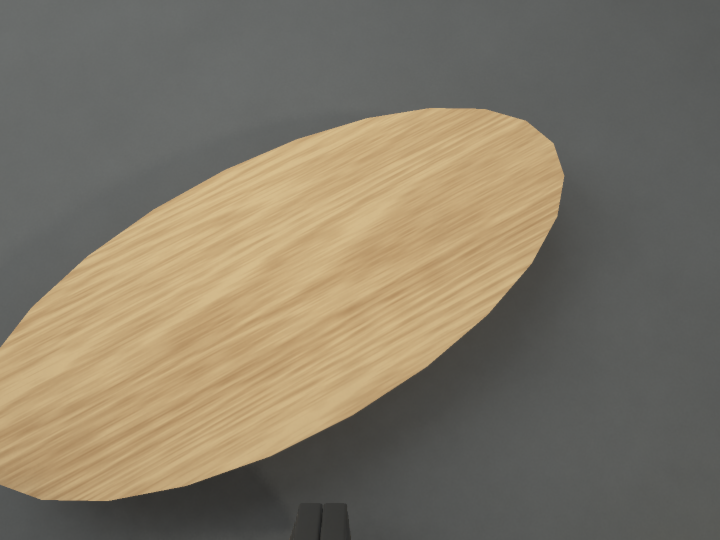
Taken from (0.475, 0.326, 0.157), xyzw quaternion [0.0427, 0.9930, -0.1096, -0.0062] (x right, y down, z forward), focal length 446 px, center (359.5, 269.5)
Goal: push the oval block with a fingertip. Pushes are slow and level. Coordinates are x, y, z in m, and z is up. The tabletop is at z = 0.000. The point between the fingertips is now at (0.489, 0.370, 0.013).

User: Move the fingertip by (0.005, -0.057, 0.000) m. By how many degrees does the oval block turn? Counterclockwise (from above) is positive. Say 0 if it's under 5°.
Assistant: 0
